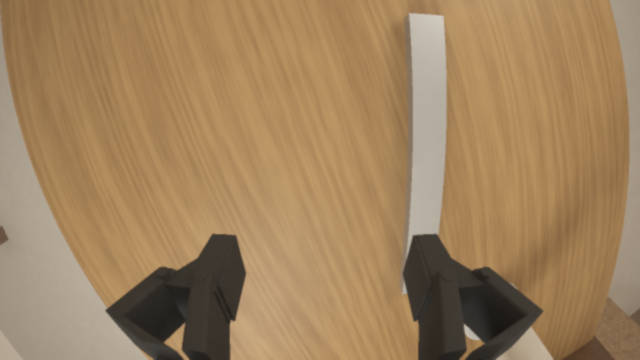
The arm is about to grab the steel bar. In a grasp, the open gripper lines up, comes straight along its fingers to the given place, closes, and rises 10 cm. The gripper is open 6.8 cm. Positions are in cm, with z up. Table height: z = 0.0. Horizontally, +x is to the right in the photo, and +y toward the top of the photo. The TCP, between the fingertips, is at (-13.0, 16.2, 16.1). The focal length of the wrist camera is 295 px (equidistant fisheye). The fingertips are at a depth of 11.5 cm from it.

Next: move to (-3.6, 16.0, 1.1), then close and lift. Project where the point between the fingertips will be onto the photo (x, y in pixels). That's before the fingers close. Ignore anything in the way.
(427, 167)

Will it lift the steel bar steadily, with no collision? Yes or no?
Yes
